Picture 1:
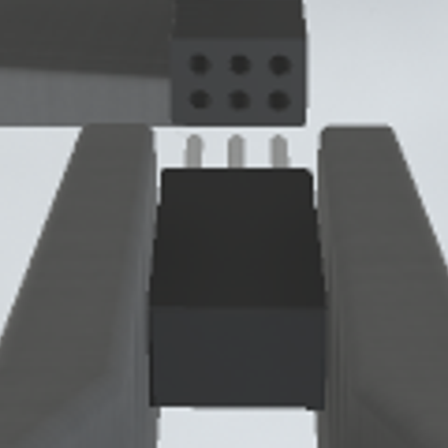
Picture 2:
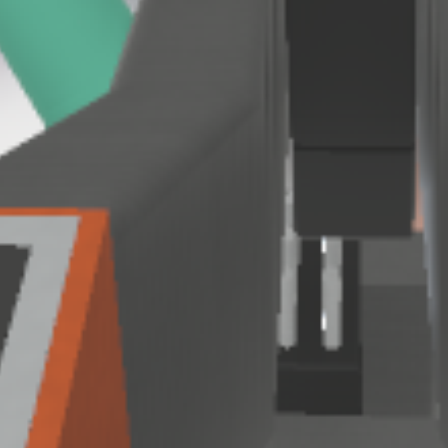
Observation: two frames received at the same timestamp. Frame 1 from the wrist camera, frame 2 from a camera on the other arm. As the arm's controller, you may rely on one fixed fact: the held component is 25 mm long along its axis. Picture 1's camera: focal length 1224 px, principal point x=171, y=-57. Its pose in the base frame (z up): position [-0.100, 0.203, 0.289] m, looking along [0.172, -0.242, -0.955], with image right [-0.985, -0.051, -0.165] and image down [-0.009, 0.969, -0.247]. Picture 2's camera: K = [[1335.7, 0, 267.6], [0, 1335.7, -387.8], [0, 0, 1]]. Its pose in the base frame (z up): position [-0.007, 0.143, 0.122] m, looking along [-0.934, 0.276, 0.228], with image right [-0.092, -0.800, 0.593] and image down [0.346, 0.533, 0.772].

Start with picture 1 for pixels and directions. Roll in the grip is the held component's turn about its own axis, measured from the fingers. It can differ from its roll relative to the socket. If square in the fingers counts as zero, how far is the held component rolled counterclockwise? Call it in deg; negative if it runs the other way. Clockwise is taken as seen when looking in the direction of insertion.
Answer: 0.2

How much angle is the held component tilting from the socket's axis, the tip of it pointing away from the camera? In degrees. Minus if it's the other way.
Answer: 0.0

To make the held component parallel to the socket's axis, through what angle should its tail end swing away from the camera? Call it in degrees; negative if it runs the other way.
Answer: 0.0

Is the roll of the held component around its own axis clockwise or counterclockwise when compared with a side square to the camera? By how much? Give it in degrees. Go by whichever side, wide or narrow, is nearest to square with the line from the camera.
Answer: counterclockwise, 0.2 degrees

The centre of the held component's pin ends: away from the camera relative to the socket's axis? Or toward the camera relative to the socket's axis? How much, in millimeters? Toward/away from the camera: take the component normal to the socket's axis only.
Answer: away, 4 mm

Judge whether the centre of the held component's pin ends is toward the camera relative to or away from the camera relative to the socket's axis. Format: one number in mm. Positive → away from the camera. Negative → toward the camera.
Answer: 4

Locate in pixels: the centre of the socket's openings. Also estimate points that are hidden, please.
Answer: x=238, y=83

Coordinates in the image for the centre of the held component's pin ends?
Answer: x=236, y=160

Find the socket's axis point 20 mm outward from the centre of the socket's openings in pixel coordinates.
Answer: x=239, y=209

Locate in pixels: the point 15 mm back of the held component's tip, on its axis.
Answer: x=236, y=267

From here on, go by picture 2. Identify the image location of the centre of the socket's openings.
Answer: x=353, y=168

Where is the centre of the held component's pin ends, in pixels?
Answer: x=308, y=234

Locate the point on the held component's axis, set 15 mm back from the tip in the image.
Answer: x=312, y=357

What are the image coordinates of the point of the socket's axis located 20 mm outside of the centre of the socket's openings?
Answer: x=355, y=339

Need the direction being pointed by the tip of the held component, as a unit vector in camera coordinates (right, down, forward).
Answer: [-0.04, -0.89, -0.45]

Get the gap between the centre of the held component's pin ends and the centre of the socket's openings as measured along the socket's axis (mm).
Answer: 7 mm

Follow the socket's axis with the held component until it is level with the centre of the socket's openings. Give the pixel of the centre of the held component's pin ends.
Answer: x=306, y=169

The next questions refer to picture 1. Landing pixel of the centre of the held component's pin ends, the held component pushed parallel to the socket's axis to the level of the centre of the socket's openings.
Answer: x=236, y=118
